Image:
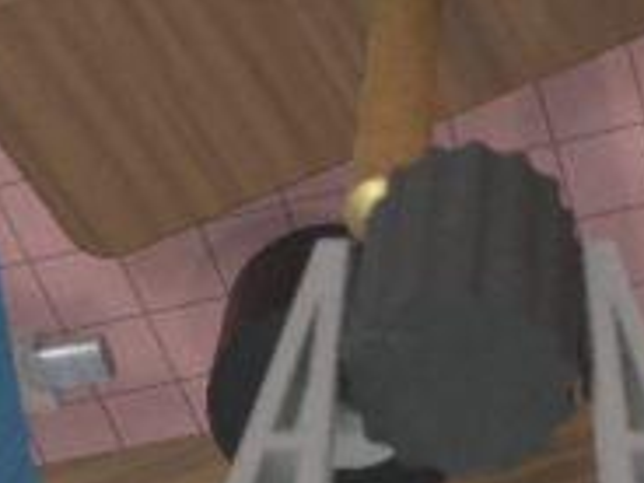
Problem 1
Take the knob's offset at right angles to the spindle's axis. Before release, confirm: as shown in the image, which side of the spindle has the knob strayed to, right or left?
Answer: Right
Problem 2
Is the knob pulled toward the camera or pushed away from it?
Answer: pulled
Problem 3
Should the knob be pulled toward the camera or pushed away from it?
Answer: pushed
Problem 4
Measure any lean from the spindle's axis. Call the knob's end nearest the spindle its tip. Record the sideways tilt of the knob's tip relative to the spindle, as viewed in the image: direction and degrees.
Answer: Right, 2°
